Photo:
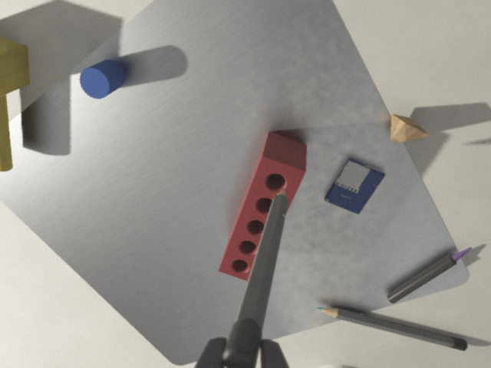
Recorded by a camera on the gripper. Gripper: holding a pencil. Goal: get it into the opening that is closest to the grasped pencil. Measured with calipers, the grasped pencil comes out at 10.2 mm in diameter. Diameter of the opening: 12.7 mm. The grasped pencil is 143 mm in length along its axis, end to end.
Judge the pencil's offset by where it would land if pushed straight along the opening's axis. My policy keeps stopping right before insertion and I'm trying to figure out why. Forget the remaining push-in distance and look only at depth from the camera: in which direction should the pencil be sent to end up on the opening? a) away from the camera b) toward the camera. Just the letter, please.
a

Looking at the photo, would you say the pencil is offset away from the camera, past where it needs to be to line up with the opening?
No

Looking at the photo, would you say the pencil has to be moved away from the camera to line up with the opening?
Yes

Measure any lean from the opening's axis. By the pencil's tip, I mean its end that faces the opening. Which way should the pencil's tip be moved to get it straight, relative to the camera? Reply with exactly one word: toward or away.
toward

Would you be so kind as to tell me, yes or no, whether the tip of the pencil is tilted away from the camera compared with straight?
Yes

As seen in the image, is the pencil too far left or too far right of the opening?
Too far right

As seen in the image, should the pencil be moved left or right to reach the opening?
Left

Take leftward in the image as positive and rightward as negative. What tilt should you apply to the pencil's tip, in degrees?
3°
